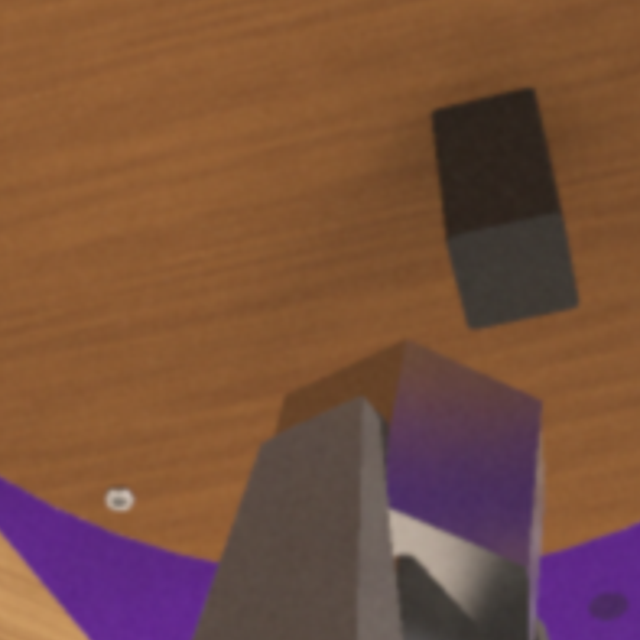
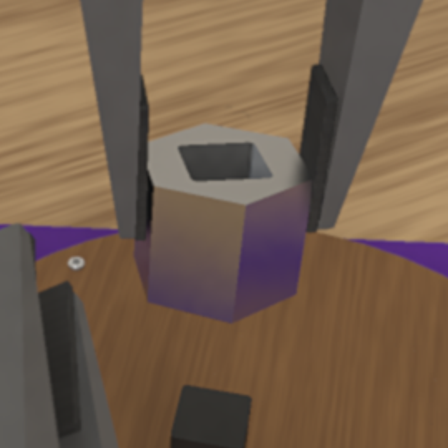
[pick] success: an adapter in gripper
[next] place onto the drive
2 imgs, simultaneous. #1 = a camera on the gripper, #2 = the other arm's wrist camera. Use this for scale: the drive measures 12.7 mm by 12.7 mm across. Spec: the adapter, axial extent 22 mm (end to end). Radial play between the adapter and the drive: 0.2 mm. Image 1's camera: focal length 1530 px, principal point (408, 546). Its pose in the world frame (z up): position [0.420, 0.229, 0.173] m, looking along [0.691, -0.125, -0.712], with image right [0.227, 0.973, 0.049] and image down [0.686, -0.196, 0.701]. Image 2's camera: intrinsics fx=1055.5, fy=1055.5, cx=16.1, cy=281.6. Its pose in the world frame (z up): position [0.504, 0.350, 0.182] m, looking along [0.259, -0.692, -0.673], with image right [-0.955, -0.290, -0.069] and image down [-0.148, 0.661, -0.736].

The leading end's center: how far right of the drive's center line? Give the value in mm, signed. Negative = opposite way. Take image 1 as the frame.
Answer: -12.2
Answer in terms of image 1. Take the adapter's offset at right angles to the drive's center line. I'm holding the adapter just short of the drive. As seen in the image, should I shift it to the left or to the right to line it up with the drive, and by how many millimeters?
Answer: To the right, 12.2 mm
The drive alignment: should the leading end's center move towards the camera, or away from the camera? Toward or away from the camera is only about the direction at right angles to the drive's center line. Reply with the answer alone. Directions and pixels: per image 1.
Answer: towards
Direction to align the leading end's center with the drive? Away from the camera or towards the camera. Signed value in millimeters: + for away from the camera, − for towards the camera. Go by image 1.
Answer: -4.4
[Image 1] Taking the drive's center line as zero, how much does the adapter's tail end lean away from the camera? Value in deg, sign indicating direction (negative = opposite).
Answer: +1
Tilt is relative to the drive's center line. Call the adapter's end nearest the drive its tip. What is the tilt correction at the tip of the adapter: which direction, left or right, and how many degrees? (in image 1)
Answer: Left, 10°
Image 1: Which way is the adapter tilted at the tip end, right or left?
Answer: Right
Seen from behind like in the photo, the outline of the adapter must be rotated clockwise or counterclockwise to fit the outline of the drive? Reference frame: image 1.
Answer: clockwise
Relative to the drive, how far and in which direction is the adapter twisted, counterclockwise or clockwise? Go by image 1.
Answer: It's twisted 21° counterclockwise.
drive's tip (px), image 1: (514, 273)
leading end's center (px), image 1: (417, 451)
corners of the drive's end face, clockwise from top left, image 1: (444, 238), (562, 211), (580, 307), (468, 332)
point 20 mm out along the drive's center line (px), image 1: (534, 389)
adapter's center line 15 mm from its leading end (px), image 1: (399, 559)
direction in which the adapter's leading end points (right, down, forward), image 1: [0.12, -0.72, 0.68]
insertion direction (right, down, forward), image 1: [-0.05, -0.70, 0.71]
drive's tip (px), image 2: (211, 416)
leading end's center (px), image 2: (212, 276)
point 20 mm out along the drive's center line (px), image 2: (218, 337)
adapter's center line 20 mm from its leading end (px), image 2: (222, 173)
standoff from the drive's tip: 21.8 mm
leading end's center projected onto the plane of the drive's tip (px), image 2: (205, 362)
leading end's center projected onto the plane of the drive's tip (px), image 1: (407, 321)
